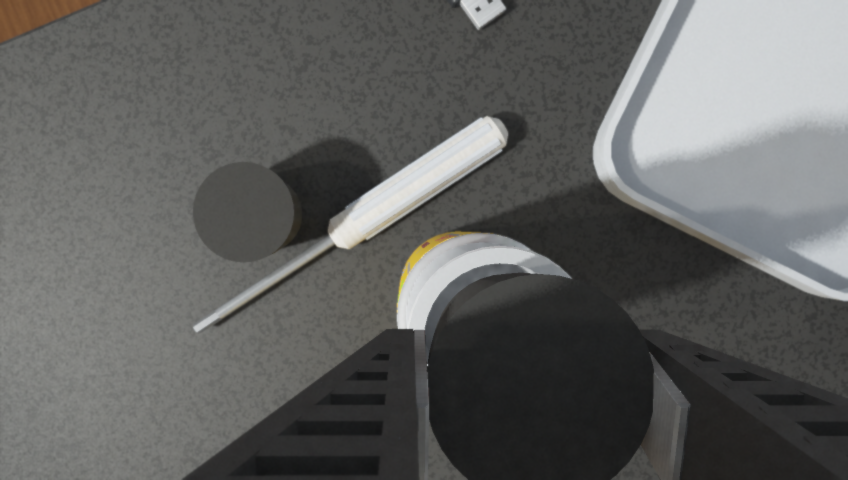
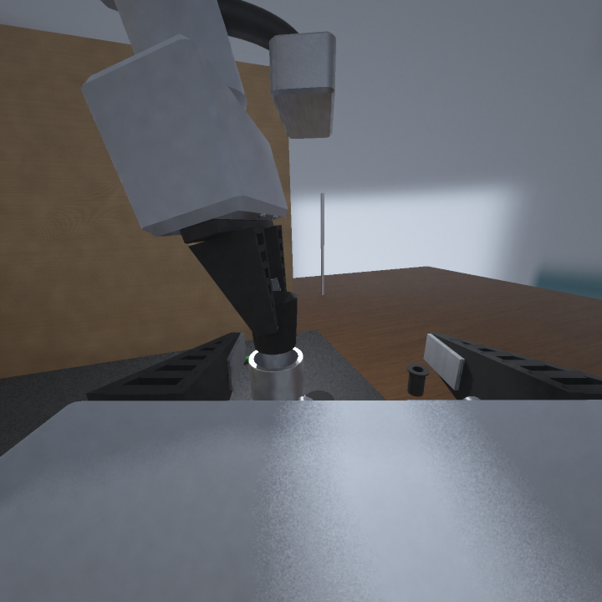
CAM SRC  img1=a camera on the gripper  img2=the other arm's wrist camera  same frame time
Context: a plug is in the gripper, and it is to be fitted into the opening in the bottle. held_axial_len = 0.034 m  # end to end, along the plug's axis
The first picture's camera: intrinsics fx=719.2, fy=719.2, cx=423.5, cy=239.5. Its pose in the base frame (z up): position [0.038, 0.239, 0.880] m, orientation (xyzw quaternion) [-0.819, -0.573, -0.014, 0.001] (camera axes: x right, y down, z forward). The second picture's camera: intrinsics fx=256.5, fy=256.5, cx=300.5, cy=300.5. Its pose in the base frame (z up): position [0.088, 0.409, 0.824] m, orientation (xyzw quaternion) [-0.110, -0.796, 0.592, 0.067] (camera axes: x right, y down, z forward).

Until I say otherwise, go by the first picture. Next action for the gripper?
It's lined up and straight, so push it straight in.
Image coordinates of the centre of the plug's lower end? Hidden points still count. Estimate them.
(507, 348)
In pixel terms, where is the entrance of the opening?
(500, 340)
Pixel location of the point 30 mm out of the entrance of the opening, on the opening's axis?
(525, 369)
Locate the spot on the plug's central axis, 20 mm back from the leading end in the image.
(524, 369)
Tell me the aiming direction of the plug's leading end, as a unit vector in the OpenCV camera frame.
[-0.02, -0.02, 1.00]
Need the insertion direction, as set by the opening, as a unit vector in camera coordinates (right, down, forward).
[-0.02, -0.02, 1.00]
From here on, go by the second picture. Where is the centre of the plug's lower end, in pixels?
(275, 344)
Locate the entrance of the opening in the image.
(276, 356)
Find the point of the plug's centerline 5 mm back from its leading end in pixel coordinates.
(274, 338)
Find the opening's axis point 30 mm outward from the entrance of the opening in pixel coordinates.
(273, 316)
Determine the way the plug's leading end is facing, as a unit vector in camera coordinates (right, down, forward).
[0.03, 0.96, 0.29]
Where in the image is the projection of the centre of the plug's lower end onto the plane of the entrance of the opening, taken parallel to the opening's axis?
(276, 356)
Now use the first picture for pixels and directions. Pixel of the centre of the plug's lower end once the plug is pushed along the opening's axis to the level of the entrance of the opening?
(501, 340)
